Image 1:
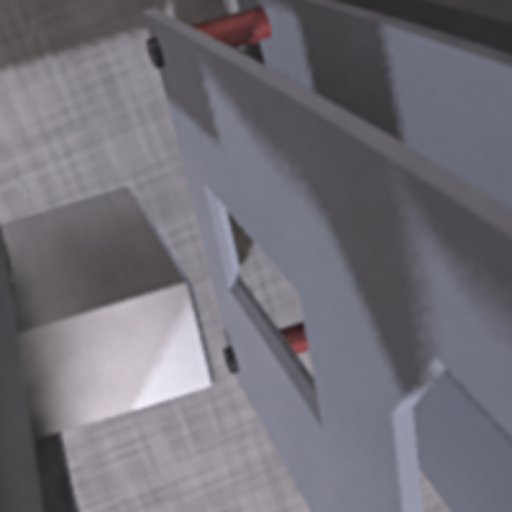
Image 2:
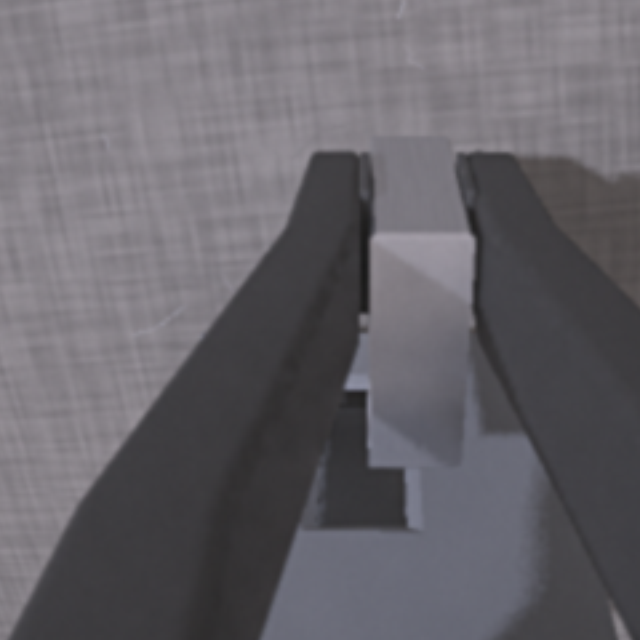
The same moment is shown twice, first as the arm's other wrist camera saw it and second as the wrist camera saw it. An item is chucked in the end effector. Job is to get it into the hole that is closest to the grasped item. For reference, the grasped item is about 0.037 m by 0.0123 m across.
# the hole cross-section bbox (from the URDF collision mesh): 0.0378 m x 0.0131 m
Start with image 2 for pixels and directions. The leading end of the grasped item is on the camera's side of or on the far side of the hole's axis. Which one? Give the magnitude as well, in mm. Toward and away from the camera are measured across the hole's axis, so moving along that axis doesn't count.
Camera's side, 2.0 mm
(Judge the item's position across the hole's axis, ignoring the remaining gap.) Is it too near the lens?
Yes
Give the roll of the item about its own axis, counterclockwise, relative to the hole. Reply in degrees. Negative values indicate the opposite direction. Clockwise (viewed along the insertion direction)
1
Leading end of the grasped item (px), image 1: [168, 272]
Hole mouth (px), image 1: [257, 291]
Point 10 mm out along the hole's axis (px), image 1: [182, 314]
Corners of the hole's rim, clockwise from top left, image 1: [210, 200], [295, 303], [314, 405], [229, 282]
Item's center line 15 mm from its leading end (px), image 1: [49, 308]
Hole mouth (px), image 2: [363, 444]
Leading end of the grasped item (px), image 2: [410, 395]
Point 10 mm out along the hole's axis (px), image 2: [363, 391]
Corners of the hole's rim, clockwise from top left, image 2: [326, 380], [402, 380], [408, 522], [315, 521]
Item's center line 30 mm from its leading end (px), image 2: [414, 210]
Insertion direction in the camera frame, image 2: [0.00, 0.92, 0.40]
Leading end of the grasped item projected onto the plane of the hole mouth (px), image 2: [408, 453]
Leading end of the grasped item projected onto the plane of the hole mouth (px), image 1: [251, 246]
